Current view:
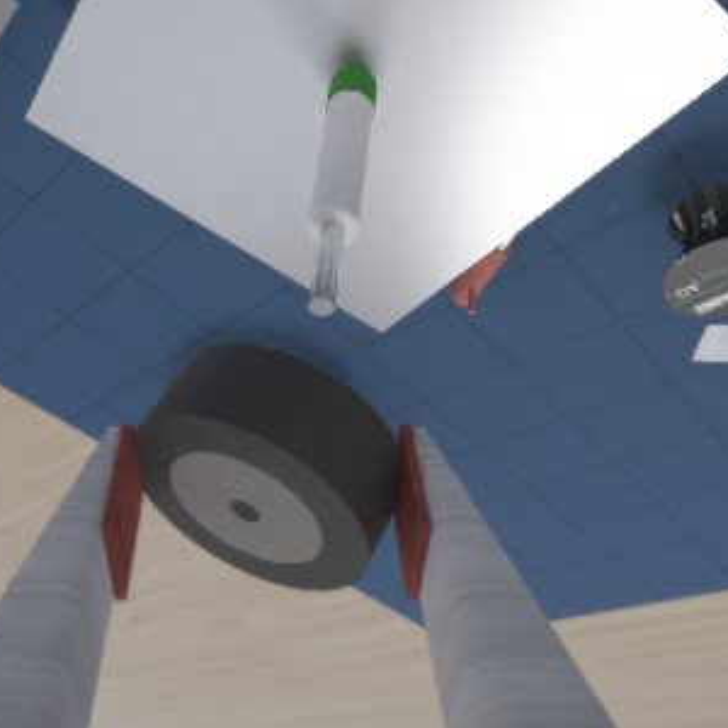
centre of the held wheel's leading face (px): (288, 437)
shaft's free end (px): (321, 306)
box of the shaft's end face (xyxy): [308, 297, 334, 316]
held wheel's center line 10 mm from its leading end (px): (261, 482)
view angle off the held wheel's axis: 56°
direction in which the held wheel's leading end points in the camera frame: [0.44, -0.75, 0.49]
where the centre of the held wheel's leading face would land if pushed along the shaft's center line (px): (311, 291)
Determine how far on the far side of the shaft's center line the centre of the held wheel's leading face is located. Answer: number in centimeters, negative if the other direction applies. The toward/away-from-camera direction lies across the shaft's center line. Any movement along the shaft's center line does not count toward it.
-0.4
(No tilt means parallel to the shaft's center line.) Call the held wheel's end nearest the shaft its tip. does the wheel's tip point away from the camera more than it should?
yes
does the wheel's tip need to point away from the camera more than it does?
no
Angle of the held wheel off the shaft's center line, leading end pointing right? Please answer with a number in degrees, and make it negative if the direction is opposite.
18
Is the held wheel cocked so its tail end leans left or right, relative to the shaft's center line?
left
